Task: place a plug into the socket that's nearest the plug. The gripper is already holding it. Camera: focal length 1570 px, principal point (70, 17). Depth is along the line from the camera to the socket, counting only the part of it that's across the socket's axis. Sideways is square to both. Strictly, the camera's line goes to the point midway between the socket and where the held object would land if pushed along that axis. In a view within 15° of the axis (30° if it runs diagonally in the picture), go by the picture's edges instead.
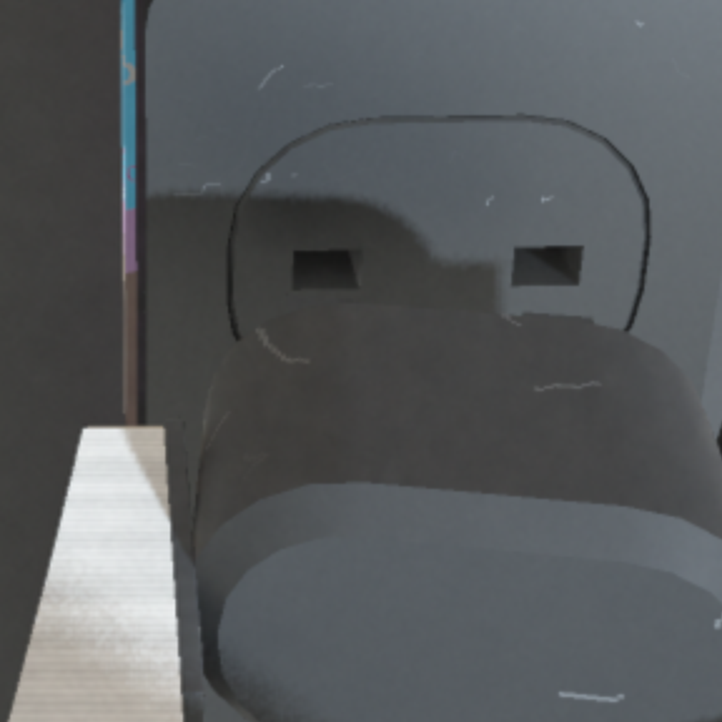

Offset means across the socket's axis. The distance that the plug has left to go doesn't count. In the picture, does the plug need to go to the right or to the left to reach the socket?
It needs to go to the right.
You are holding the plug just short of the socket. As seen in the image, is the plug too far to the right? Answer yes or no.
No
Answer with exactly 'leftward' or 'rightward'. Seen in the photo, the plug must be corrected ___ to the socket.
rightward
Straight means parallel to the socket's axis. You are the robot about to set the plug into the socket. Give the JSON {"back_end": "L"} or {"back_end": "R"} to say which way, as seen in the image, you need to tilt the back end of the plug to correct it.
{"back_end": "R"}
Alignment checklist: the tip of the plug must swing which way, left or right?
left
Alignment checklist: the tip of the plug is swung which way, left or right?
right
